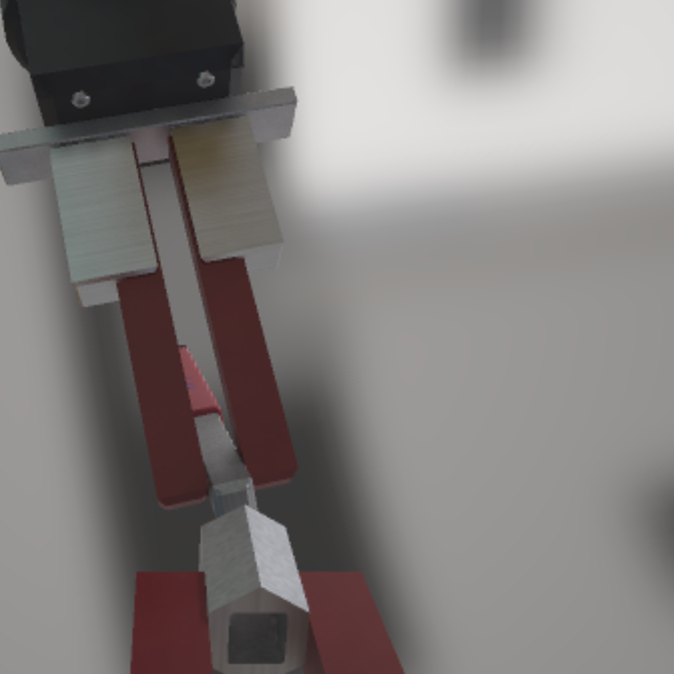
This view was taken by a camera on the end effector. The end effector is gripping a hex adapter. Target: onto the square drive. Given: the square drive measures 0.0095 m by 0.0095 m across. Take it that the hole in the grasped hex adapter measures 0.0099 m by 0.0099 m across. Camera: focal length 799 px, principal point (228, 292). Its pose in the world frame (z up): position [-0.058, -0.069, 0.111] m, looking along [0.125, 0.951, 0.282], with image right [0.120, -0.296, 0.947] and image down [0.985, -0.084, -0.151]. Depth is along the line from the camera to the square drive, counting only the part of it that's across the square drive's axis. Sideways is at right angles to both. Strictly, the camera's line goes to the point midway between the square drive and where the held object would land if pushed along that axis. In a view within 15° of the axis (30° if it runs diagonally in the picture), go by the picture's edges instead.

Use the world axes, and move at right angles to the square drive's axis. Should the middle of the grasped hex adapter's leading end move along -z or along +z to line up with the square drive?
+z
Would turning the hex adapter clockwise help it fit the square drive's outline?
No.
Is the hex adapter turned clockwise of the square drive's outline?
Yes.
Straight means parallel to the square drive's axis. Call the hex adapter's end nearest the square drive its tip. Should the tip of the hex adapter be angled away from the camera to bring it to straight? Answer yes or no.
yes
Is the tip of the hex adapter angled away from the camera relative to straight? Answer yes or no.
no
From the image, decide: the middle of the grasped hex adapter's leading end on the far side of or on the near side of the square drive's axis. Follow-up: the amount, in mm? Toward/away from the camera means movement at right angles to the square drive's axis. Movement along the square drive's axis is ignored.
1.8 mm to the far side
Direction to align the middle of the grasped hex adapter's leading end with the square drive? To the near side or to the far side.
near side
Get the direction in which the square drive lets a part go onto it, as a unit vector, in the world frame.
[0.00, 0.99, 0.15]
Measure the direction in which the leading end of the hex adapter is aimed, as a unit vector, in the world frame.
[-0.11, 0.97, 0.23]
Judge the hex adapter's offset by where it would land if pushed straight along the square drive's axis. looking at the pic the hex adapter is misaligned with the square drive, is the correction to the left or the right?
to the right
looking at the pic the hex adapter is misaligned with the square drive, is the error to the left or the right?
to the left
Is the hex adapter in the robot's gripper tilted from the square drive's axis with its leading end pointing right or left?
right
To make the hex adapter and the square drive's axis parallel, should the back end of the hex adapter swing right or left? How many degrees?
6° right
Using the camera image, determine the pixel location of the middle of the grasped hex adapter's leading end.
(241, 547)
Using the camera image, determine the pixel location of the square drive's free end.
(236, 504)
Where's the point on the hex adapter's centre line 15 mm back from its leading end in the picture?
(249, 591)
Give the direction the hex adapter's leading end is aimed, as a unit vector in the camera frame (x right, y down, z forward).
[-0.08, -0.22, 0.97]
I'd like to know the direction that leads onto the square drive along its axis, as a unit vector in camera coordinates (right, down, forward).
[-0.15, -0.11, 0.98]
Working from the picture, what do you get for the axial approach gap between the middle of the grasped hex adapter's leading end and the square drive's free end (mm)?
17.2
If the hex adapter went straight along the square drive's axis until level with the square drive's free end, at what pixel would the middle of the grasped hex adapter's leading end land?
(229, 515)
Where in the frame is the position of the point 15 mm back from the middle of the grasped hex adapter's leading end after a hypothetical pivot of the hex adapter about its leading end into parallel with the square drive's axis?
(254, 582)
